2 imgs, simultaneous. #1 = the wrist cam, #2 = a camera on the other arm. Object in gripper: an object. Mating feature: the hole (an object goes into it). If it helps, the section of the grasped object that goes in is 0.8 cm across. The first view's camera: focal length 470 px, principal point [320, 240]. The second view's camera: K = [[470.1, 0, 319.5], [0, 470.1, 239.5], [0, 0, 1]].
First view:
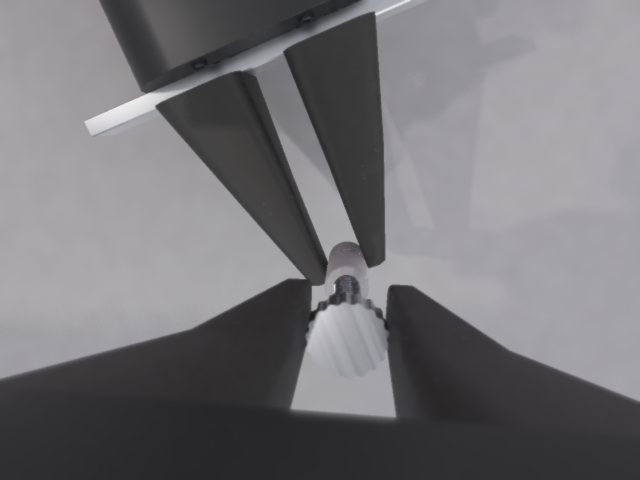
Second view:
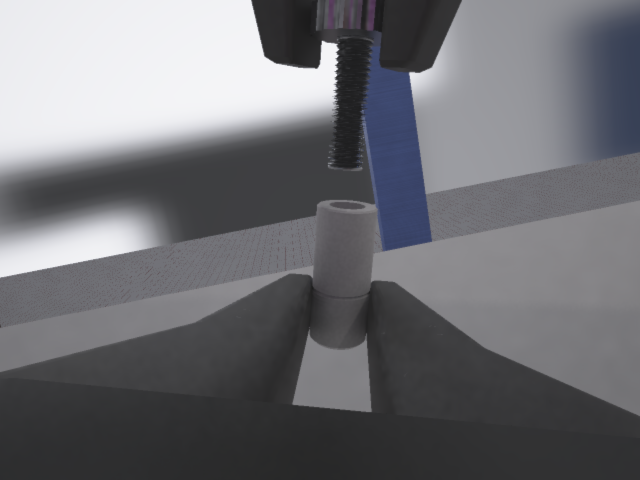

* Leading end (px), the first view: [347, 287]
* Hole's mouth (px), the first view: [346, 287]
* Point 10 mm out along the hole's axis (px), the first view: [346, 299]
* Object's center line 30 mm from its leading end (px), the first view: [347, 335]
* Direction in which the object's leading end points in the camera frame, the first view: [0.05, -0.27, 0.96]
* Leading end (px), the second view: [344, 169]
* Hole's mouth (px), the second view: [347, 205]
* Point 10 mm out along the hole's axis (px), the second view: [350, 162]
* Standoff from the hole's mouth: 8.7 mm
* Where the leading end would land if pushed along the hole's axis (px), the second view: [342, 207]
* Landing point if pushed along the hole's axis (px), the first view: [347, 278]
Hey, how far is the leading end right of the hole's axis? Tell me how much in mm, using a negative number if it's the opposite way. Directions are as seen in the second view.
-1.2
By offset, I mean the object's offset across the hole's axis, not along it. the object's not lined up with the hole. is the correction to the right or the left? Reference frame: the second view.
to the right
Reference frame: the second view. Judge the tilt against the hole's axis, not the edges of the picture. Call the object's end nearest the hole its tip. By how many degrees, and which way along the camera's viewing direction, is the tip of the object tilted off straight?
2.2° toward the camera
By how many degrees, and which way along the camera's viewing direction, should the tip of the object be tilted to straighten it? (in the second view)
2.2° away from the camera
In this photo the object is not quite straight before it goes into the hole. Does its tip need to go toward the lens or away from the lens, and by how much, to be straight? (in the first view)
Away from the lens, 2.2°
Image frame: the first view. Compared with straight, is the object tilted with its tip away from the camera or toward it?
It's tilted with its tip toward the camera.
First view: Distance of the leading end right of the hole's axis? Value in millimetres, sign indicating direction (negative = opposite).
0.1
